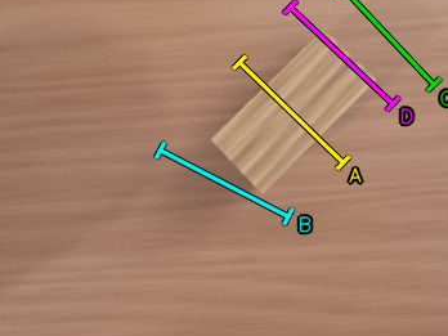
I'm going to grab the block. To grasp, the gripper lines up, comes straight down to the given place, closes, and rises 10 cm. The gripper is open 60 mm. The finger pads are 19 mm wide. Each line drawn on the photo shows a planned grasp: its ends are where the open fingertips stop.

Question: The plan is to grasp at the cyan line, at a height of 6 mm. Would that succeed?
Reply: No
